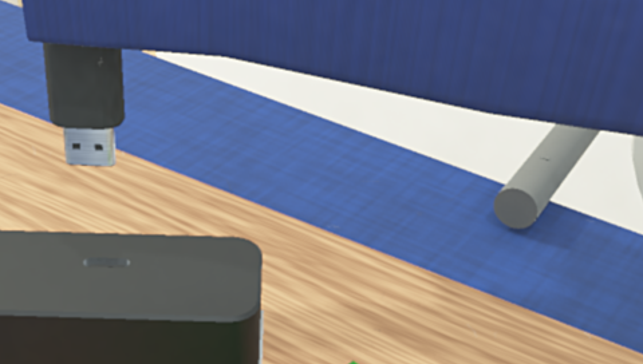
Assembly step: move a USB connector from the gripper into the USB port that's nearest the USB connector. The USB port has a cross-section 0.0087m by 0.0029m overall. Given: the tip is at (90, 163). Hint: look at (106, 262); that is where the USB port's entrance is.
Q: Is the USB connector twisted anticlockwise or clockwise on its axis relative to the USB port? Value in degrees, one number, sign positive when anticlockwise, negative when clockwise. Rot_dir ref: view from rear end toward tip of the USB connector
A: -3
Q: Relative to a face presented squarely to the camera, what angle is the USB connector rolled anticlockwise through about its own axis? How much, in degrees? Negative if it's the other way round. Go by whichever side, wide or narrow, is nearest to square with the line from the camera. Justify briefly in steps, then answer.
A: Across its tip, its midline runs from (66, 162) to (115, 165)
Square to the camera, that would run from (65, 164) to (116, 162)
So it's rolled about 15° clockwise
Answer: -15
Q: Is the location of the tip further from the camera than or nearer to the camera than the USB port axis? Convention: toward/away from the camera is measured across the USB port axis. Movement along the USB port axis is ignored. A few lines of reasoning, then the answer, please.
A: Tip at (90, 163), USB port at (106, 262)
Gap along the axis ≈ 25.8 mm
Pushed straight in, it lands at (105, 286)
Its miss has a component of 23.8 px nearer to the camera
Scale that way ≈ 3.3 px/mm
Offset = 23.8 / 3.3 = 7.2 mm
Answer: Nearer
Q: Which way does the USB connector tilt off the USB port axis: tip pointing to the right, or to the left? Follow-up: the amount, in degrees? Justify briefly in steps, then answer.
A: Tip at (90, 163)
10 mm back along its center line: (86, 103)
If it were straight, that would be at (84, 108)
The difference has a component of 2.9 px to the right
At about 6.44 px/mm, that's 2.9 / 6.44 = 0.5 mm
Its rear end leans asin(0.5 / 10) = 3° that way, so its tip points to the left
Answer: 3° left
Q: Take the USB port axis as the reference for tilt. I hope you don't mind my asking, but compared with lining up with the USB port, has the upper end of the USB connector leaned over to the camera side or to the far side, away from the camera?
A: Far side
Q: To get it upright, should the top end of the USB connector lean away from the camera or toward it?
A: toward
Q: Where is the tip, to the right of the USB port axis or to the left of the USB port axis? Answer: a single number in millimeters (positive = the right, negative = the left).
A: -0.7
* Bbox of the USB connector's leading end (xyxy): [65, 160, 115, 167]
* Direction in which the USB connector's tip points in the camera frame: [-0.02, 0.87, 0.49]
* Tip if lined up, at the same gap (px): (92, 141)
